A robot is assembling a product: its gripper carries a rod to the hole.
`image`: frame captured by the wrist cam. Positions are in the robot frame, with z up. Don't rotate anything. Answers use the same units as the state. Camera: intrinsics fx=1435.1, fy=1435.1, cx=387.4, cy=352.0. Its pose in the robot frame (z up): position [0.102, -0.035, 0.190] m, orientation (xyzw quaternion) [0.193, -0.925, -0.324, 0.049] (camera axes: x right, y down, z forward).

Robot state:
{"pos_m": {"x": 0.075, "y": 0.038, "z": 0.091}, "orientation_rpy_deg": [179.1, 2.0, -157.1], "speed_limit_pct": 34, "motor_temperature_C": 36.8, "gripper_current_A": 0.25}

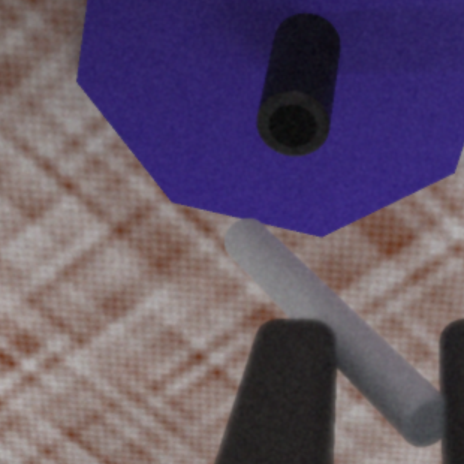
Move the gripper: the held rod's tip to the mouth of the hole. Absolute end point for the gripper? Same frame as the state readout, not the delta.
{"x": 0.072, "y": 0.036, "z": 0.069}
